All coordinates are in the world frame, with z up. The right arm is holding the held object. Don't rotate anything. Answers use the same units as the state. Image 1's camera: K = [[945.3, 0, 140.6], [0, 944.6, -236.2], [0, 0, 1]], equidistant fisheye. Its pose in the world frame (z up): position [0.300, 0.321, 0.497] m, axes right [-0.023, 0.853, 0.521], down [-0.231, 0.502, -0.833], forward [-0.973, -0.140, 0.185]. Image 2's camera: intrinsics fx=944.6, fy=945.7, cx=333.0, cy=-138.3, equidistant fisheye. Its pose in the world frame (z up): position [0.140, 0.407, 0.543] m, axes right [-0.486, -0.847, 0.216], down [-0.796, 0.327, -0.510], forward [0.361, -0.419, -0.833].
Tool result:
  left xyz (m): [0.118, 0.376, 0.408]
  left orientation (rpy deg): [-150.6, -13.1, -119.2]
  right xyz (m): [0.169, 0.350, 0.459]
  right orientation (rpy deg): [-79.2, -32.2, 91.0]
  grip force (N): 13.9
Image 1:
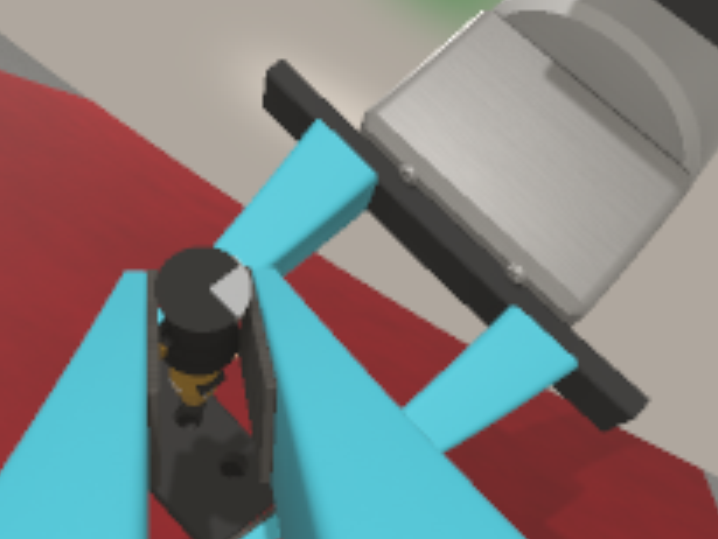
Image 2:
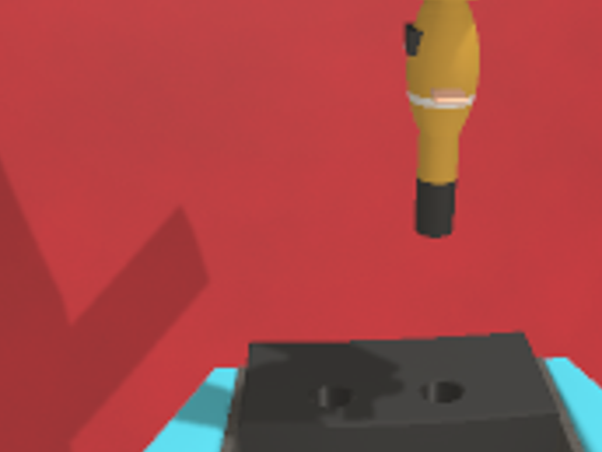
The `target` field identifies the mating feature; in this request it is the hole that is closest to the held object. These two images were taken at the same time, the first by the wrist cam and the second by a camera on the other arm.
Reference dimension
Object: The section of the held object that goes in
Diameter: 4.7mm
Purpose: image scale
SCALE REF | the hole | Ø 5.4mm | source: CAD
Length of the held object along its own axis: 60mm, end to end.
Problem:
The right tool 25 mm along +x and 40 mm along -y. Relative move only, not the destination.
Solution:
[0.025, -0.040, 0.000]
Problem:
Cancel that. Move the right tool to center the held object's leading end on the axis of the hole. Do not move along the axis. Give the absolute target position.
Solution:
[0.168, 0.349, 0.460]
